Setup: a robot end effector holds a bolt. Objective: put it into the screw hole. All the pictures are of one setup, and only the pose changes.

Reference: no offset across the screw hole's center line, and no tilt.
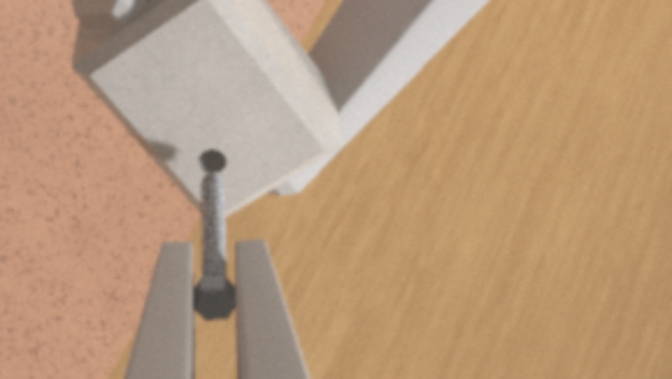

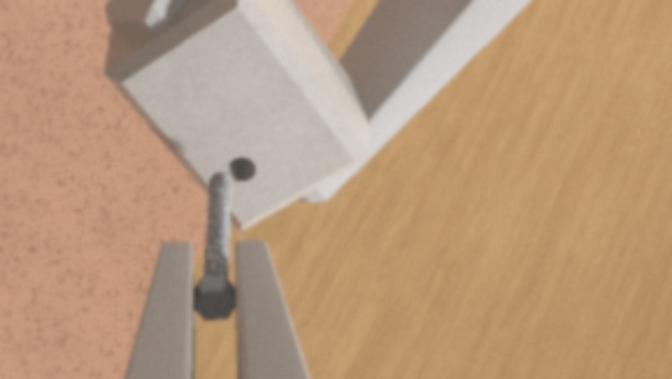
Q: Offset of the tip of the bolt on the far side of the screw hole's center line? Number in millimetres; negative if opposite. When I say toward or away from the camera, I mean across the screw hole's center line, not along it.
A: -1.7
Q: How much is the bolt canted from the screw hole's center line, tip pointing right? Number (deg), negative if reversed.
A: 1
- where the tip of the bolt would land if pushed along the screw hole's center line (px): (221, 158)

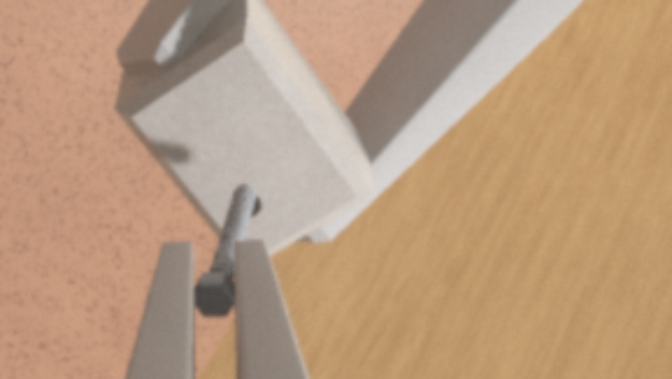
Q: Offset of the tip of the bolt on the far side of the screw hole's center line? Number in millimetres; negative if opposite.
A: -5.5
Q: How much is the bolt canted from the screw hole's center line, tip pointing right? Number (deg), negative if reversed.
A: 8
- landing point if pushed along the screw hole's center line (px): (245, 169)

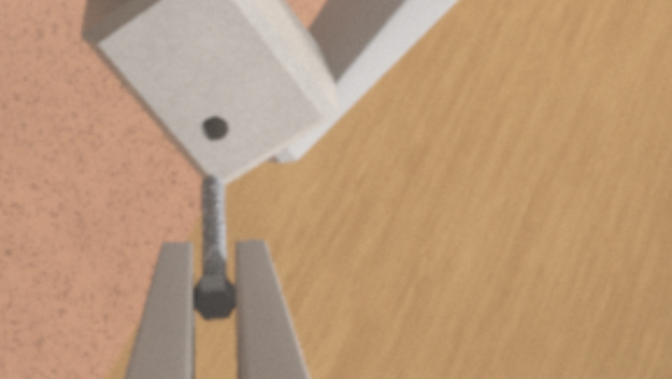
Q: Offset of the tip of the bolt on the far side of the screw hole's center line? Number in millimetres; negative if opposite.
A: 0.1
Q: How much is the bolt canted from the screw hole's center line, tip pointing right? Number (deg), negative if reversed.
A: 0
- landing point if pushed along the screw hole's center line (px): (211, 129)

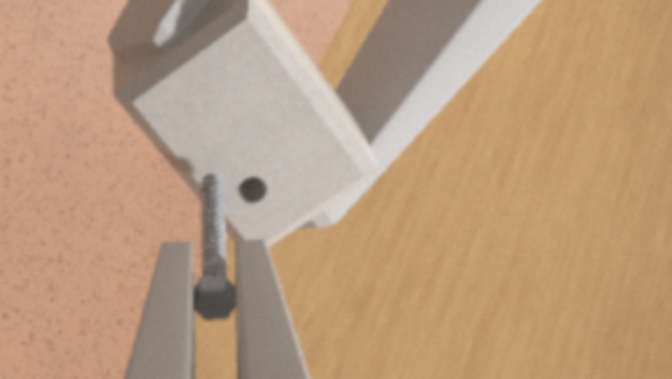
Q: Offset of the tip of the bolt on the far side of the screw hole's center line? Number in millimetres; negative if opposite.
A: -3.8
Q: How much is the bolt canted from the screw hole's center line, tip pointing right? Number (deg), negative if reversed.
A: 5
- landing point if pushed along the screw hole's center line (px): (210, 172)

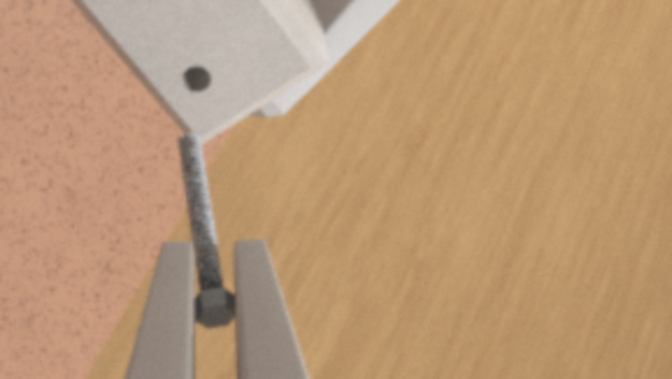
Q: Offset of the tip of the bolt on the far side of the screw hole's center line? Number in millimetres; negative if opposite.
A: 2.4
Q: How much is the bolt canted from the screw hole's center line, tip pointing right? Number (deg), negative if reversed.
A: -7
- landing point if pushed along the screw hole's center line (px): (189, 95)

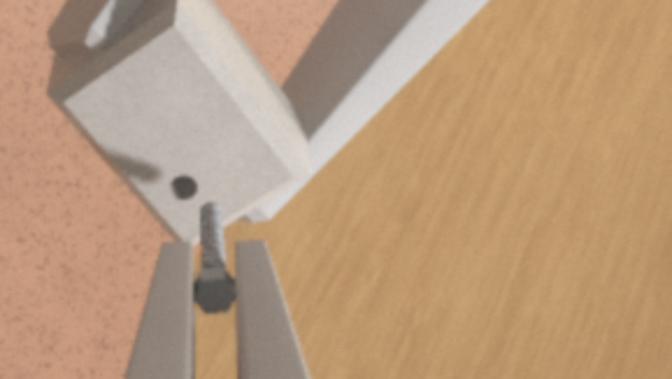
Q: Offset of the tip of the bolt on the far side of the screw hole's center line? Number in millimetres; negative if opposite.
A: -0.2
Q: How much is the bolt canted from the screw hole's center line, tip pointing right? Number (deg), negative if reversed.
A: 0
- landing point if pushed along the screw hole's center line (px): (210, 186)

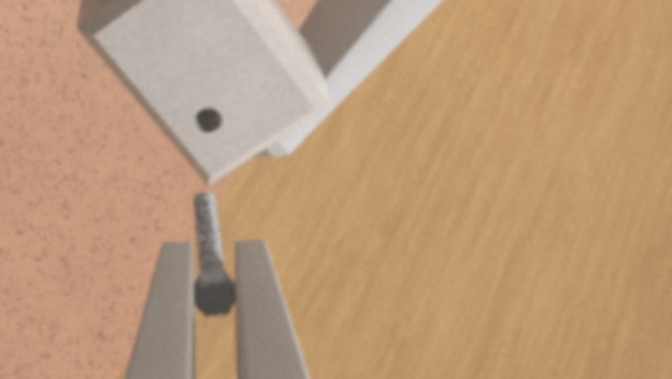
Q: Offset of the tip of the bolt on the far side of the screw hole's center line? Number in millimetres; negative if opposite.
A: 3.1
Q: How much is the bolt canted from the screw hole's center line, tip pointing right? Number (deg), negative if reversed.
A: -1
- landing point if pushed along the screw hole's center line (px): (200, 140)
